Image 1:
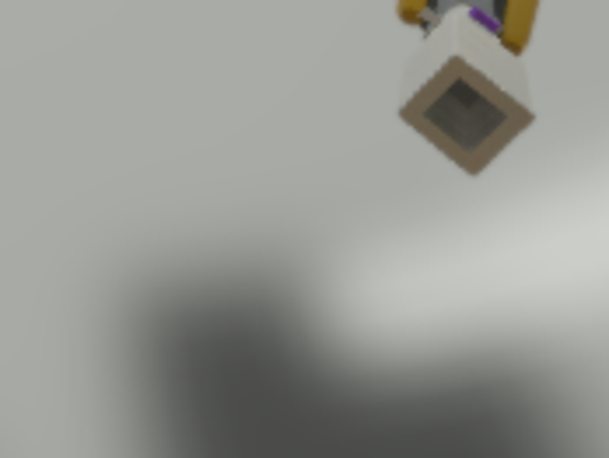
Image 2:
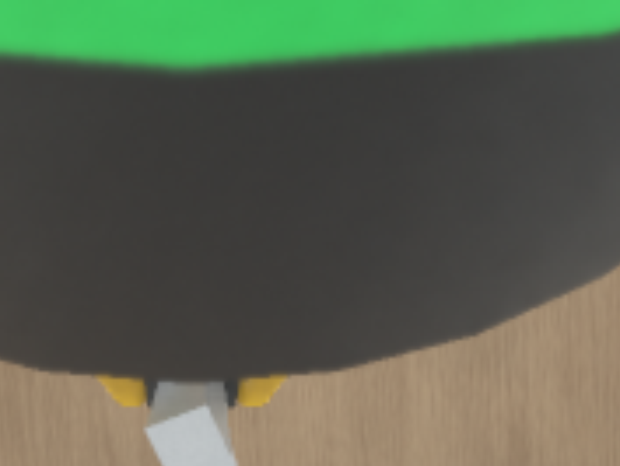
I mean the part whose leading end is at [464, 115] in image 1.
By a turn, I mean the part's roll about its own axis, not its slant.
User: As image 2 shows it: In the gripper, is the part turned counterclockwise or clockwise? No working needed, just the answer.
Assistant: Counterclockwise
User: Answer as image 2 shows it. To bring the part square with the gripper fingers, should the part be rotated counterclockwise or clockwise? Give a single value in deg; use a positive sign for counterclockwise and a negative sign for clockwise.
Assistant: -23.2
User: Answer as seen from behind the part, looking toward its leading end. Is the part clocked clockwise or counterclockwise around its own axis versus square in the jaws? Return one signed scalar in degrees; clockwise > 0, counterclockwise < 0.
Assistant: -23.2
